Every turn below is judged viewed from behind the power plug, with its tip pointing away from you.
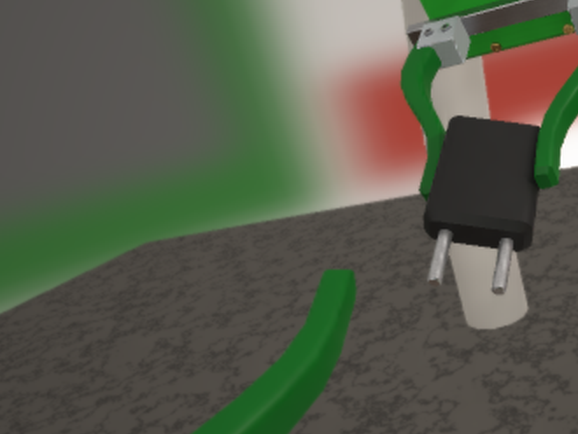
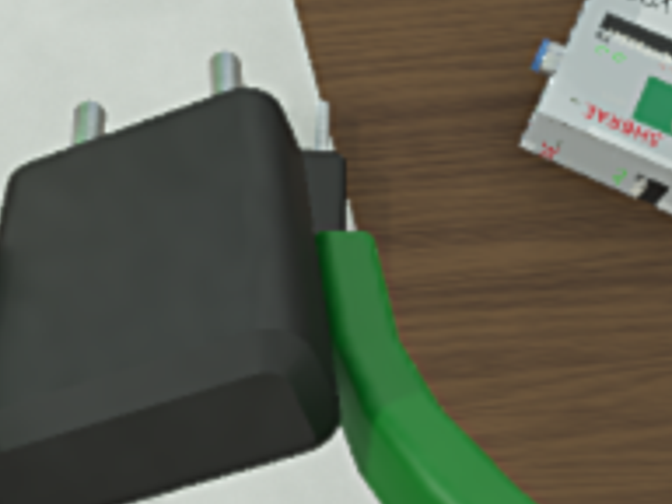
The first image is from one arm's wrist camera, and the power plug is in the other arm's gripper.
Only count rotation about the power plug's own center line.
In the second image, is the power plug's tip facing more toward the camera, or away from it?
Away

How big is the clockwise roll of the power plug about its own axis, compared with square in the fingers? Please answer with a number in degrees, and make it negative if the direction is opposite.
-23
